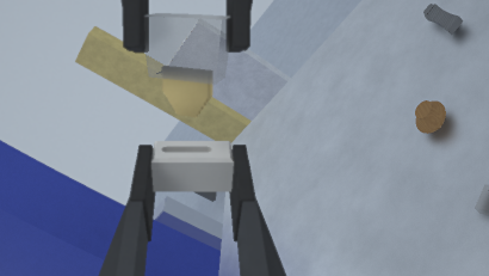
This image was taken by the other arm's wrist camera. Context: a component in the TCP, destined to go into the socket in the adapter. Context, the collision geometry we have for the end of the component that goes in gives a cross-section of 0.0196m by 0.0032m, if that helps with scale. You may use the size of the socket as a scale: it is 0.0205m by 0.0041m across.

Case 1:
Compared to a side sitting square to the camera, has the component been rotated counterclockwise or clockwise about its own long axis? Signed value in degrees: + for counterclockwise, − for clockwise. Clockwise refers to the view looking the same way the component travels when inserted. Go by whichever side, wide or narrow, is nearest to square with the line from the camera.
-25
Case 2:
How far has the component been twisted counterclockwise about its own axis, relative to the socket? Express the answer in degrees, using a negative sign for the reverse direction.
-24
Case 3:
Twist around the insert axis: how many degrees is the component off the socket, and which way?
24°, clockwise
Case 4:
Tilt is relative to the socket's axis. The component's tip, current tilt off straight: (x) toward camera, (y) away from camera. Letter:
x
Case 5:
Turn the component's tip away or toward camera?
away
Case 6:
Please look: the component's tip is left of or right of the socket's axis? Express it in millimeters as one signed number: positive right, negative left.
0
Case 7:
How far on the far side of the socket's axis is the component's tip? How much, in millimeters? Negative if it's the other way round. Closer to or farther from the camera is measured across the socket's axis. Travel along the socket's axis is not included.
-5
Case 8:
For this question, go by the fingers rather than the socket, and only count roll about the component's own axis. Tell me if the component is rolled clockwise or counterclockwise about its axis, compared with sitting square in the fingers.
clockwise
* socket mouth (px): (186,149)
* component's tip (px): (187,115)
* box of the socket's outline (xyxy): [161, 146, 211, 152]
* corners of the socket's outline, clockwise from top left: (162,146), (211,146), (211,152), (161,152)
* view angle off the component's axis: 69°
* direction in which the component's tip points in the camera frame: [0.00, 0.88, 0.47]
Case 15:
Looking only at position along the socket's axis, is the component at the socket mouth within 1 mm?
no
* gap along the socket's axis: 18 mm
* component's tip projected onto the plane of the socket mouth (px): (187,156)
